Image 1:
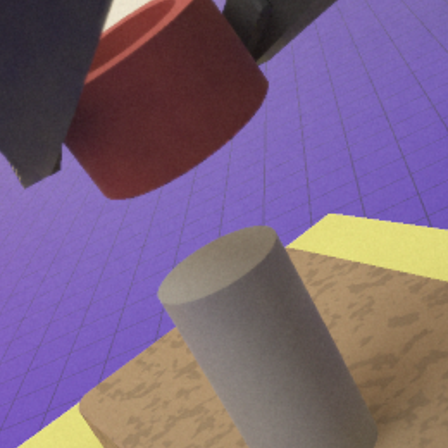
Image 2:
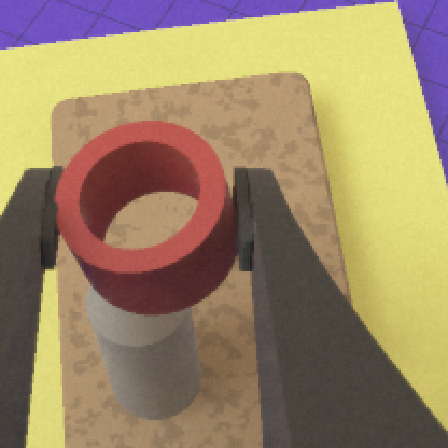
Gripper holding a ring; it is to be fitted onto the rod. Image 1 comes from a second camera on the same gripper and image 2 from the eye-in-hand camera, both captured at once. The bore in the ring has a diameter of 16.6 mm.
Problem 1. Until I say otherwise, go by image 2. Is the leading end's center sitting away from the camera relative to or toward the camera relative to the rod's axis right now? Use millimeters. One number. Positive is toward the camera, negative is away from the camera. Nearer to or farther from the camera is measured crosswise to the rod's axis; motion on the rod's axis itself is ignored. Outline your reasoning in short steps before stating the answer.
Image 2: leading end at (159, 241), rod at (137, 299)
Image 1: leading end at (185, 136), rod at (216, 263)
Let g be the gap along the axis, d the offset away from image 2's camera, and s the offset to the right in image 2
s ≈ 5.1 mm
In image 2 it looks 7.3 mm out along the axis: 0.47 g + 0.88 d - 0.03 s = 7.3
In image 1 it looks 14.5 mm out along the axis: 0.94 g + 0.31 d + 0.14 s = 14.5
Solving: g = 14.4 mm, d = 0.8 mm
Answer: -0.8
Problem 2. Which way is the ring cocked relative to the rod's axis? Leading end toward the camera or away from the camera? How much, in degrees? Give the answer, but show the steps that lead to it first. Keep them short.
Leading end at (159, 241)
10 mm back along its center line: (145, 207)
If it were straight, that would be at (152, 204)
The difference has a component of 1.2 px toward the camera
At about 6.19 px/mm, that's 1.2 / 6.19 = 0.2 mm
Its top leans asin(0.2 / 10) = 1° that way, so its leading end points away from the camera
Answer: away, 1°
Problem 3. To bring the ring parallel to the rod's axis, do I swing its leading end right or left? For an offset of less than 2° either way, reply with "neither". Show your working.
Leading end at (159, 241)
10 mm back along its center line: (145, 207)
If it were straight, that would be at (152, 204)
The difference has a component of 8.3 px left
At about 7.35 px/mm, that's 8.3 / 7.35 = 1.1 mm
Its top leans asin(1.1 / 10) = 6° that way, so its leading end points right
Answer: left
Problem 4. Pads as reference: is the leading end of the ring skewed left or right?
right
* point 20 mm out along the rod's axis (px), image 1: (131, 118)
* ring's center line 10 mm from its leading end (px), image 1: (135, 68)
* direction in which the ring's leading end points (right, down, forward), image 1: [0.60, 0.73, 0.32]
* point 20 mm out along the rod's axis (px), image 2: (121, 233)
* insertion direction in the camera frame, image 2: [0.09, 0.56, 0.82]
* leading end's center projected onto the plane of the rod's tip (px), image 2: (168, 288)
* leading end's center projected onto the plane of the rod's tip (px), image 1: (243, 238)
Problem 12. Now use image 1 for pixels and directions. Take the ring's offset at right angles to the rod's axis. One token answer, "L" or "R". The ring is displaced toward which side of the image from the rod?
R
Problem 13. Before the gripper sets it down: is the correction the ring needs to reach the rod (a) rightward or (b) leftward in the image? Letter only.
b
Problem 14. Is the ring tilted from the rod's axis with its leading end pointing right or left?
right
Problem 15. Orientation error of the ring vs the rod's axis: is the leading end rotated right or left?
right
